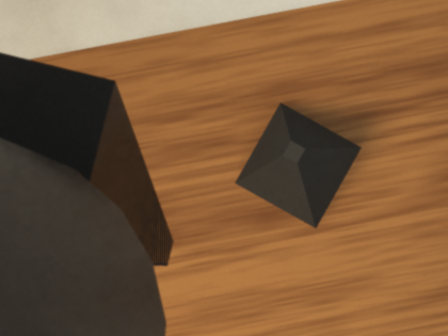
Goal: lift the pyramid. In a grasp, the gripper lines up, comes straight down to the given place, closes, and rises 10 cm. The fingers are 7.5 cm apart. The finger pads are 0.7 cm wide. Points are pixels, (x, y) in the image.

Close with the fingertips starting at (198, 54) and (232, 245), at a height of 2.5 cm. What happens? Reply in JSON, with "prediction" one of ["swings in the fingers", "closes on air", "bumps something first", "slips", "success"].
{"prediction": "closes on air"}
